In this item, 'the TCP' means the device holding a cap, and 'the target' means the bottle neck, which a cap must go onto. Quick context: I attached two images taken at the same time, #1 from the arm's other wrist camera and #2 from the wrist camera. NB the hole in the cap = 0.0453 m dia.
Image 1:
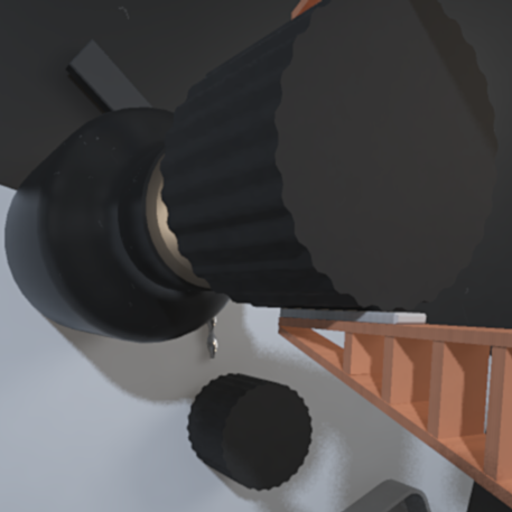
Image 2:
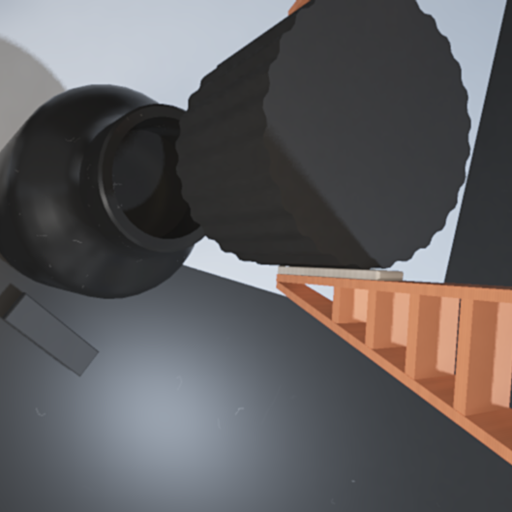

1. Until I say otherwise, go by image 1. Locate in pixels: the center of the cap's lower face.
x=265, y=186
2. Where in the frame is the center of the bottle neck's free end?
x=216, y=210
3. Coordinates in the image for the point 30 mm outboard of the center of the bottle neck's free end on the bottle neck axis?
x=287, y=192
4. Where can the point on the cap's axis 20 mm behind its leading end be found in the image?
x=340, y=167
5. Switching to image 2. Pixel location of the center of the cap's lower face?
x=268, y=161
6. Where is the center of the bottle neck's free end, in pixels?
x=168, y=178
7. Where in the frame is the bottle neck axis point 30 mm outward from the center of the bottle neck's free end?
x=227, y=161
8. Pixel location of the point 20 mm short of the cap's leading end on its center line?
x=329, y=144
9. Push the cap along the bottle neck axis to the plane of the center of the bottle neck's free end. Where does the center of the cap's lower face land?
x=194, y=180
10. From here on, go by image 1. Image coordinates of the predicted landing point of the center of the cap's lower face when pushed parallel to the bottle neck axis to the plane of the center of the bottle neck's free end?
x=186, y=209
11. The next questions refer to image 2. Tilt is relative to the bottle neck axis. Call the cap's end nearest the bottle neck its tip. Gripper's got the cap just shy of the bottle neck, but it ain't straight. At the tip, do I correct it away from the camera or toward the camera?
Toward
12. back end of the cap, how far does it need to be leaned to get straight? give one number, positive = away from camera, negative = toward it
+3.5°
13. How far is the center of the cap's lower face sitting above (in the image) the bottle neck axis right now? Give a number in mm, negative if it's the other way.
-2
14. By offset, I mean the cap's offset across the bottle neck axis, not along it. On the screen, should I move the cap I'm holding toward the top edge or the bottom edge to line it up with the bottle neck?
top
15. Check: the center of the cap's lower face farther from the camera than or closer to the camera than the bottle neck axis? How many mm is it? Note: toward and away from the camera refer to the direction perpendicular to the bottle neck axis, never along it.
9 mm farther
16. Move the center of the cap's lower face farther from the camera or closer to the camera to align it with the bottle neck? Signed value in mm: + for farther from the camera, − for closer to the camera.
-9
